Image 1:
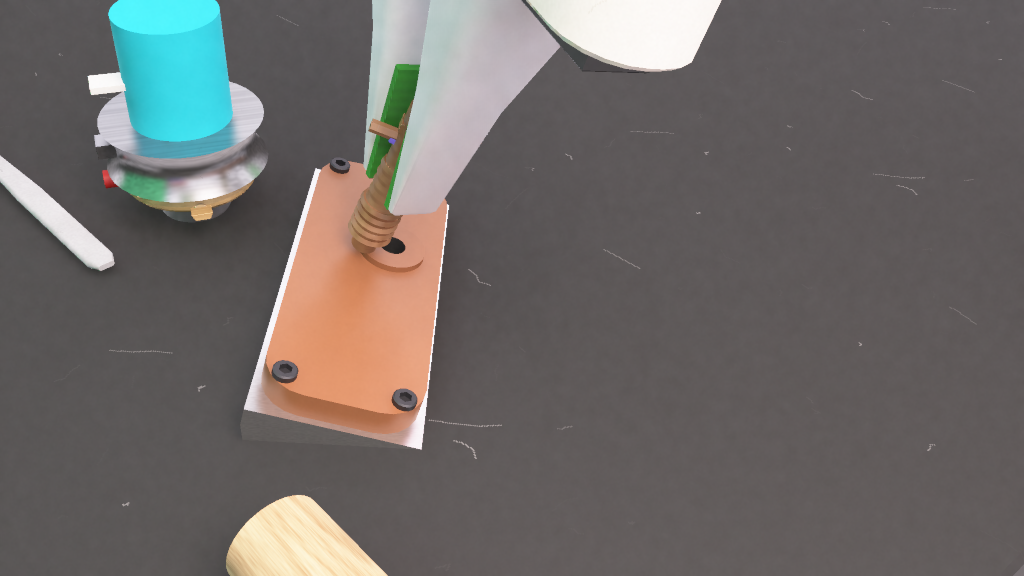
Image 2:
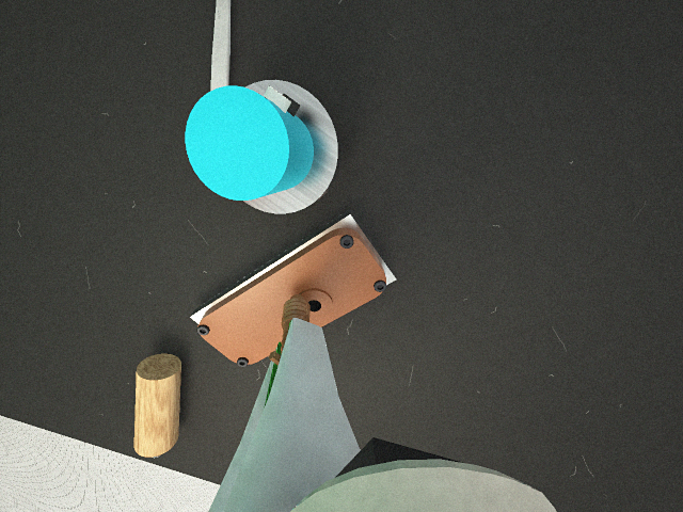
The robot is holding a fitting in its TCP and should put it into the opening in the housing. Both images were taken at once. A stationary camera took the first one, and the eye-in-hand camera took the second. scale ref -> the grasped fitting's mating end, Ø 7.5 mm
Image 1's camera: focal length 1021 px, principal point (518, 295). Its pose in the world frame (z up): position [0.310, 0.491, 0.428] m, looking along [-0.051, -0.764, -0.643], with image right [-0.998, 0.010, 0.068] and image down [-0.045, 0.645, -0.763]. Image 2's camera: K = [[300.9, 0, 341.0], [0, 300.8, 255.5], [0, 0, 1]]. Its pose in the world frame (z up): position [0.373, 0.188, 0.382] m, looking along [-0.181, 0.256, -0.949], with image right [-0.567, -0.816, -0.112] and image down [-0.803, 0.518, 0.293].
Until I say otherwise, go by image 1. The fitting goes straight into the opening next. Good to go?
Not yet. Swing the fitting's back end 6.8° left, pivoting on its tip. Shift the fitting 8 mm right and 5 mm farther from the camera. Then push it straight in.
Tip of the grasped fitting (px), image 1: (363, 244)
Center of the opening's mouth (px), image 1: (392, 245)
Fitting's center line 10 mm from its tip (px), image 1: (374, 220)
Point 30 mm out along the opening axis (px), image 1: (418, 163)
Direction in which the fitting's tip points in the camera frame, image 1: [-0.42, 0.66, 0.62]
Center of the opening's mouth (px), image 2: (314, 305)
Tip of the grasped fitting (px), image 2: (297, 299)
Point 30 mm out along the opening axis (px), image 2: (310, 350)
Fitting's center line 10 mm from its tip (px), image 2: (296, 314)
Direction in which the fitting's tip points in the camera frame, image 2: [-0.06, -0.59, 0.81]
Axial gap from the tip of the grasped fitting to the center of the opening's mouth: 1 mm
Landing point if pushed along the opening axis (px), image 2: (297, 298)
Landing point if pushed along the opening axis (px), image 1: (362, 246)
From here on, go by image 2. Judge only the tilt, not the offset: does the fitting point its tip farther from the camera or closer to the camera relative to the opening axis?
Closer
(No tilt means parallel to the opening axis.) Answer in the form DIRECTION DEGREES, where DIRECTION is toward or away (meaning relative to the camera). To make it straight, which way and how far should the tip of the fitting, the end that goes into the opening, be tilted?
away 6.5
